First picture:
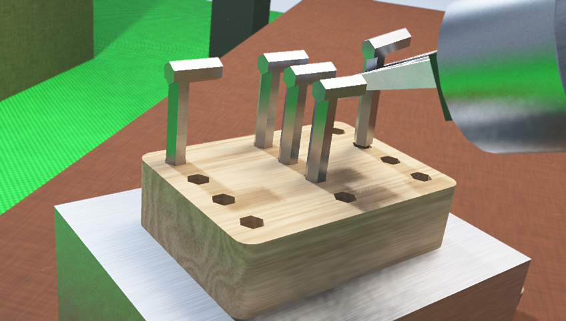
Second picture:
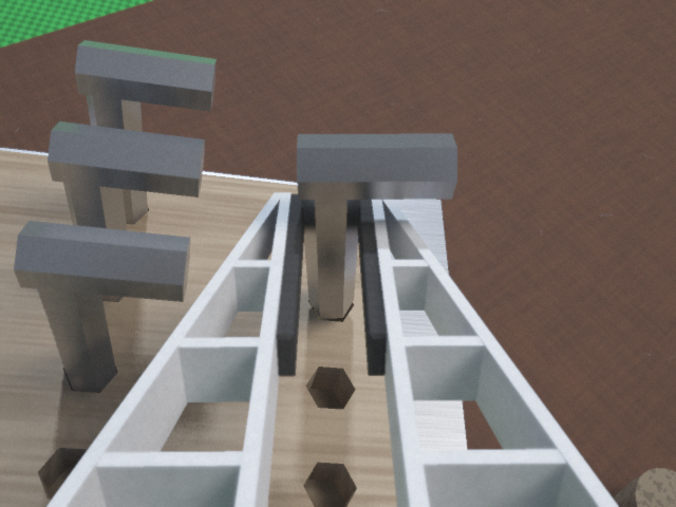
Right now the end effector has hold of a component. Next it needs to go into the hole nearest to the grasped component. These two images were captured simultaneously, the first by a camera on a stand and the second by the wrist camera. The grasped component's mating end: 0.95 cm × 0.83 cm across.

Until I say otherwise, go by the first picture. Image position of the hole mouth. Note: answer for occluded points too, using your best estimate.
[362, 145]
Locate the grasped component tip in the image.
[363, 142]
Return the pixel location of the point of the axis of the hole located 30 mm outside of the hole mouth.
[372, 86]
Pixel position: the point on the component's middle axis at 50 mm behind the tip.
[375, 48]
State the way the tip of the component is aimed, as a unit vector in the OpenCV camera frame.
[-0.04, 0.81, 0.58]
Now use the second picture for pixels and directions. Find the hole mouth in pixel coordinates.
[331, 303]
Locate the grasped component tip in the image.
[331, 301]
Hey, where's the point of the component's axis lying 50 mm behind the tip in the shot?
[330, 169]
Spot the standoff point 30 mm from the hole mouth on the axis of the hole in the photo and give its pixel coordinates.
[360, 221]
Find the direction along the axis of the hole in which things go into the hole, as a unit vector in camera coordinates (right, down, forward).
[-0.18, 0.55, 0.82]
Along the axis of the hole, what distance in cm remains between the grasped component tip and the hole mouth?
0.18 cm
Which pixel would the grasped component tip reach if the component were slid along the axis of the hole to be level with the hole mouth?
[329, 305]
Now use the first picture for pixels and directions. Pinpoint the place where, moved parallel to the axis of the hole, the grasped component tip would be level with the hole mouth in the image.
[362, 145]
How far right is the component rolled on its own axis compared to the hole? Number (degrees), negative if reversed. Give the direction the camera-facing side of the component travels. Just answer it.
1
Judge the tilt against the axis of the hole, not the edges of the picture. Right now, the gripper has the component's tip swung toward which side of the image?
Right
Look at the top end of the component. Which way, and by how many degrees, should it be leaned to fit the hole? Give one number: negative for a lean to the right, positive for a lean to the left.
-2°
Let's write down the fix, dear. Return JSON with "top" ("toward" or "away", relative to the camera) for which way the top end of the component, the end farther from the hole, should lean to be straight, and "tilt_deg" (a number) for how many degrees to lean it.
{"top": "away", "tilt_deg": 12}
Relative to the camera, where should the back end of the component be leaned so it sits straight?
Away from the camera
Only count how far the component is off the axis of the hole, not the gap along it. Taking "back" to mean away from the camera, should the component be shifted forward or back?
back
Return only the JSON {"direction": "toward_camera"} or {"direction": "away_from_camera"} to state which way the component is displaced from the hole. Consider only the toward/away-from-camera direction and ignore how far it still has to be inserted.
{"direction": "toward_camera"}
